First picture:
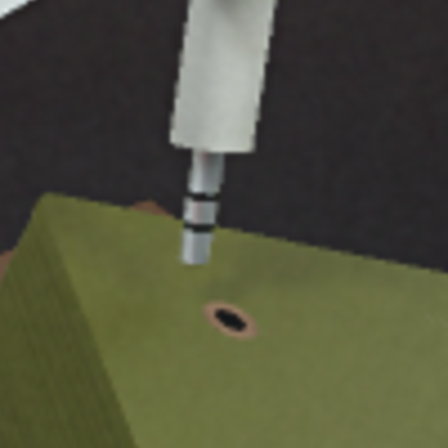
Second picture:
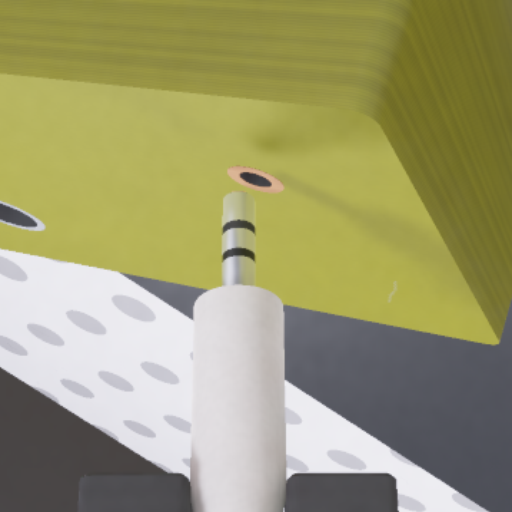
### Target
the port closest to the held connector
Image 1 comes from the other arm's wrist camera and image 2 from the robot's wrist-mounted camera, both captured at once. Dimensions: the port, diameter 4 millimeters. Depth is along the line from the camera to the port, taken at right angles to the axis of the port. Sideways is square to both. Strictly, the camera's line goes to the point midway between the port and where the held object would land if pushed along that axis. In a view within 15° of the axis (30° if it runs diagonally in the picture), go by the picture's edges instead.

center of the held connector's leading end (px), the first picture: [192, 265]
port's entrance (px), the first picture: [230, 320]
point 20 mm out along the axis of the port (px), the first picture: [308, 179]
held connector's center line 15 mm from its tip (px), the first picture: [212, 135]
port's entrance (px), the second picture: [255, 179]
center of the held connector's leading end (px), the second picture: [238, 197]
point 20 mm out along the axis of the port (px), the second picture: [204, 340]
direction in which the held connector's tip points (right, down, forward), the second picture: [0.00, -0.90, 0.43]
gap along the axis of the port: 4.9 mm
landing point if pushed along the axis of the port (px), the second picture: [252, 156]
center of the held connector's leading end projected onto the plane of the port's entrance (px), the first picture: [174, 298]
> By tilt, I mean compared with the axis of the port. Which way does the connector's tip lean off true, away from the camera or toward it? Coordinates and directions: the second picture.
Away
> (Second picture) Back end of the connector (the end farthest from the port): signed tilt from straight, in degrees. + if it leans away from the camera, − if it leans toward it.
-20°
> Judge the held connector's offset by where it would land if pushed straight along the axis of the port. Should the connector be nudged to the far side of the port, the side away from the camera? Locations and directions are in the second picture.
Yes
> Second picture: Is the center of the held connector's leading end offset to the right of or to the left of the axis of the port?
left
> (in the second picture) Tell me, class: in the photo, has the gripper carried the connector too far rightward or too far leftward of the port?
It has carried it too far leftward.
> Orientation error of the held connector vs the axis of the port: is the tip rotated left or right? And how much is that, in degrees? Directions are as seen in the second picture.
left, 15°
